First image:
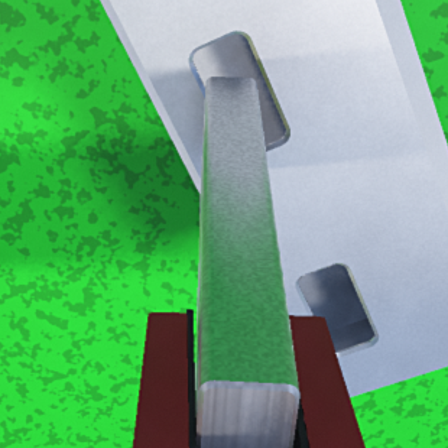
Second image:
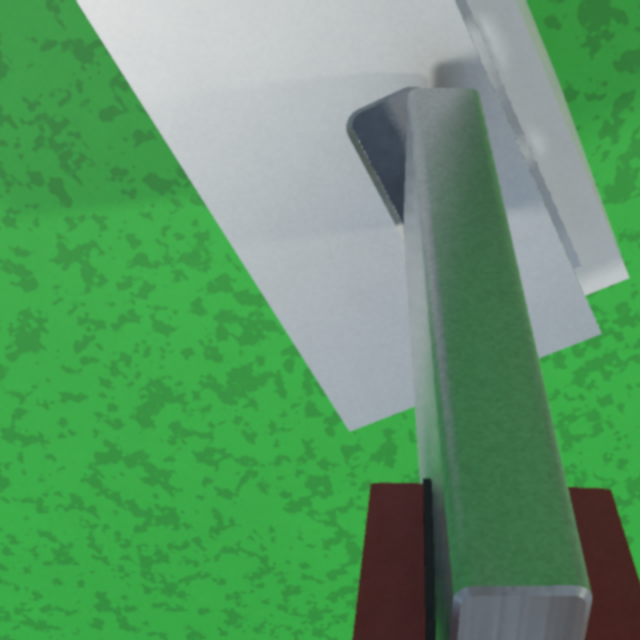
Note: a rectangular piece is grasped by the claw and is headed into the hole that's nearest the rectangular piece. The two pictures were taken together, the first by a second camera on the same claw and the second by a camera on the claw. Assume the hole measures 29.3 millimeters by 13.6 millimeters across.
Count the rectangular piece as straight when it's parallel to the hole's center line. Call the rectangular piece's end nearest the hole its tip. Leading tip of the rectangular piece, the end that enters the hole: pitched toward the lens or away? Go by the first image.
Away

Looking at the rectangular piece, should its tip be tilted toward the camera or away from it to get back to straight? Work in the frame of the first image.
toward

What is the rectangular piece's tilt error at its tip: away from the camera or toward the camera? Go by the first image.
The tip is off by 2° away from the camera.

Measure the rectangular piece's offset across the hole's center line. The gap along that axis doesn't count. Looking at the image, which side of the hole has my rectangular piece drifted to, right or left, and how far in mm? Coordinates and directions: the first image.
Left, 3.8 mm

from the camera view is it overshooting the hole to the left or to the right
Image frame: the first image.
to the left

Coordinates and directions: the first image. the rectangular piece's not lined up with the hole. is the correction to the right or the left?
to the right

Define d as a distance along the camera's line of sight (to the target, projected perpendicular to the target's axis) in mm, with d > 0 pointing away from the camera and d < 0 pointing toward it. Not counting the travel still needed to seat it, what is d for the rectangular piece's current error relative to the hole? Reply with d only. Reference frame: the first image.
5.0

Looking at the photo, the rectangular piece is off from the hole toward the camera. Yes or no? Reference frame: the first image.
No

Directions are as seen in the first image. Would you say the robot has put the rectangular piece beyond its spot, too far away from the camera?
Yes

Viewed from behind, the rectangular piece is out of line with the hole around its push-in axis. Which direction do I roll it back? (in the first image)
Counterclockwise

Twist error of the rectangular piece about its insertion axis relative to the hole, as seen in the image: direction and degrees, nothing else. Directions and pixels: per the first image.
clockwise 27°

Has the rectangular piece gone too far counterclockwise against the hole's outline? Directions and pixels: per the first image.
No
